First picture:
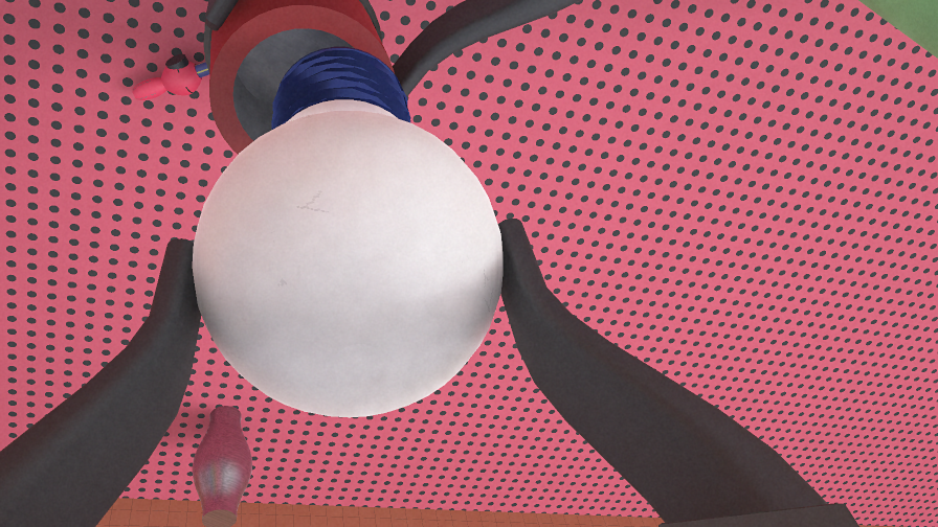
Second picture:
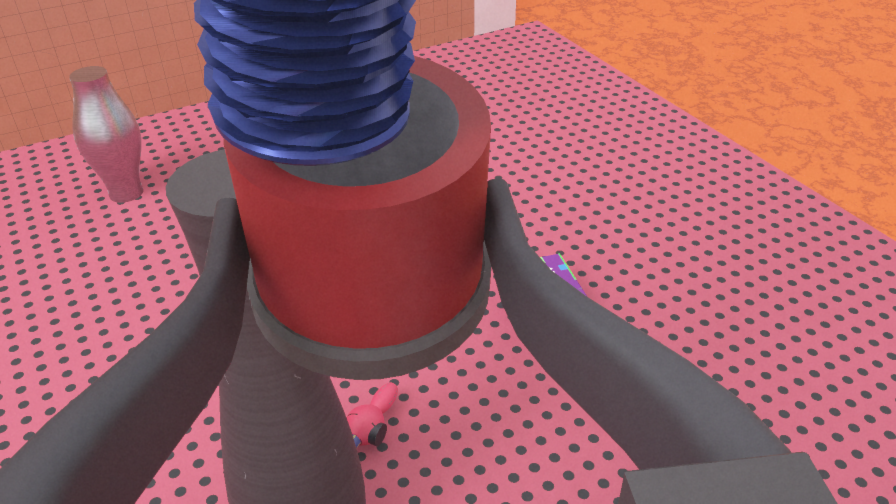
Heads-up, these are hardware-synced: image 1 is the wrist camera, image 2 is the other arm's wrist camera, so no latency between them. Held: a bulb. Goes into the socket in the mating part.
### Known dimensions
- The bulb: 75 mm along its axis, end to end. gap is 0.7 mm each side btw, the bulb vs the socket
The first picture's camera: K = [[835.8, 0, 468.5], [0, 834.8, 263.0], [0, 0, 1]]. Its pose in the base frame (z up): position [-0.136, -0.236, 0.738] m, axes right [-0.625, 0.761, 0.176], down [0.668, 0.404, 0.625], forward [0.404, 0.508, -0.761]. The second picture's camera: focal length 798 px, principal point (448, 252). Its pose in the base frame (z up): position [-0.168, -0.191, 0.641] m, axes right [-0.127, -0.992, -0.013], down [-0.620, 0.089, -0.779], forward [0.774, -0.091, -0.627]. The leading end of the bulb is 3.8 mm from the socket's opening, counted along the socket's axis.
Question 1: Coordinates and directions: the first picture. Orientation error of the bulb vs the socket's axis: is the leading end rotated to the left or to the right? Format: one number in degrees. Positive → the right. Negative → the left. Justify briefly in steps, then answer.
Leading end at (341, 107)
50 mm back along its center line: (350, 249)
If it were straight, that would be at (380, 239)
The difference has a component of 31.2 px to the left
At about 6.89 px/mm, that's 31.2 / 6.89 = 4.5 mm
Its rear end leans asin(4.5 / 50) = 5° that way, so its leading end points to the right
Final answer: 5
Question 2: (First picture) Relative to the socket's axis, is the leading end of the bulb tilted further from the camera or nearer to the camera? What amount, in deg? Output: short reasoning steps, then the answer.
Leading end at (341, 107)
50 mm back along its center line: (350, 249)
If it were straight, that would be at (380, 239)
The difference has a component of 3.0 px further from the camera
At about 5.78 px/mm, that's 3.0 / 5.78 = 0.5 mm
Its rear end leans asin(0.5 / 50) = 1° that way, so its leading end points nearer to the camera
Final answer: nearer, 1°
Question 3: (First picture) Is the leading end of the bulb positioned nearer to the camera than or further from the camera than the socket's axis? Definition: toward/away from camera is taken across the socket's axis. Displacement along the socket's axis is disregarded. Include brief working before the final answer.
The first picture: leading end at (341, 107), socket at (305, 97)
The second picture: leading end at (313, 113), socket at (358, 120)
Let g be the gap along the axis, d the offset away from the first picture's camera, and s the offset to the right in the first picture
s ≈ 6.2 mm
In the first picture it looks 3.0 mm out along the axis: 0.38 g + 0.93 d - 0.05 s = 3.0
In the second picture it looks 1.2 mm out along the axis: 0.81 g + 0.41 d - 0.42 s = 1.2
Solving: g = 3.6 mm, d = 2.1 mm
Final answer: further
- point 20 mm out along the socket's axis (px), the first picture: (314, 140)
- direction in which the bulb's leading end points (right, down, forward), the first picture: [-0.15, -0.57, 0.81]
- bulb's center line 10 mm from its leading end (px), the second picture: (308, 42)
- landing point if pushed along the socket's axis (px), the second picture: (316, 137)
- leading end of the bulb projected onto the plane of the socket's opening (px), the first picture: (339, 100)
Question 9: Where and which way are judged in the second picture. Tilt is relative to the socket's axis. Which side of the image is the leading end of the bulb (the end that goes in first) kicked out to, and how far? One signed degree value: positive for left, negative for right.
3°
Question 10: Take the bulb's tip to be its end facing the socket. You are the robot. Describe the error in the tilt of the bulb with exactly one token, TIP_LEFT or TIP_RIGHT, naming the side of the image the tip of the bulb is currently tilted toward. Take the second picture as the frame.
TIP_LEFT
